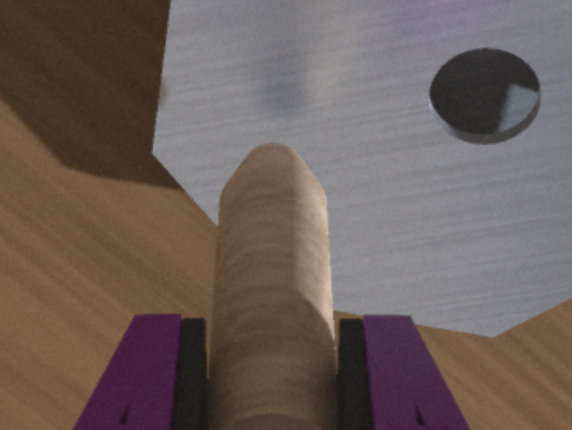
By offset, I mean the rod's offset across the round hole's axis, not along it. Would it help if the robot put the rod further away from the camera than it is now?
No
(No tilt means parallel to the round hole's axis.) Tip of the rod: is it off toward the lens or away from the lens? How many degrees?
Toward the lens, 2°
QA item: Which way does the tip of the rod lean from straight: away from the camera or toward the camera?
The tip leans 2° toward the camera.
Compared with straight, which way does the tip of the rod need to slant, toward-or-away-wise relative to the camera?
Away from the camera
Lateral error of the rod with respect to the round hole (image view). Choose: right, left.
Left
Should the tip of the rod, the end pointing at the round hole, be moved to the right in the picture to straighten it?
Yes
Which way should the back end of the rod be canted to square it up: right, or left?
It should be canted left.
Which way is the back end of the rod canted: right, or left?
It's canted right.
